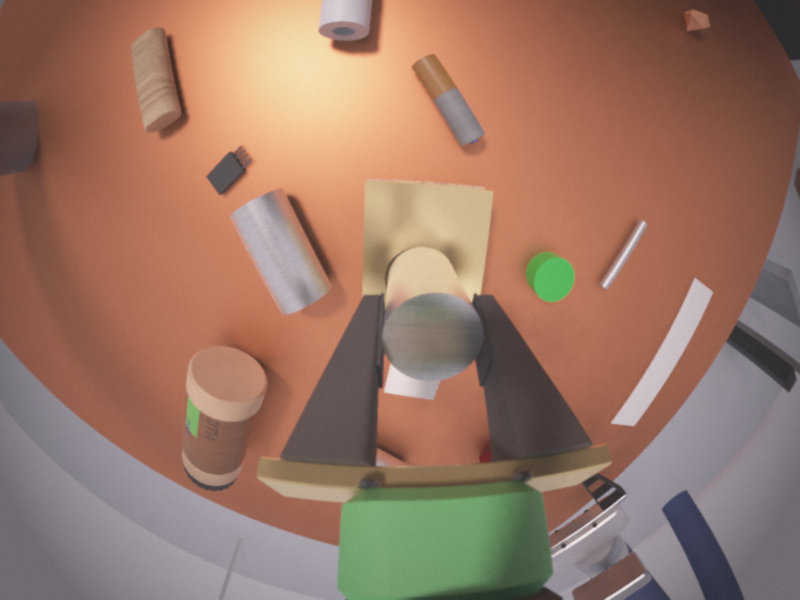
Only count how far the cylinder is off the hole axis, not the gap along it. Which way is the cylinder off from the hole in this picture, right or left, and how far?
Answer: Right, 2 mm

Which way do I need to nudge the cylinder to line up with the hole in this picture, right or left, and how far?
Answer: Left, 2 mm
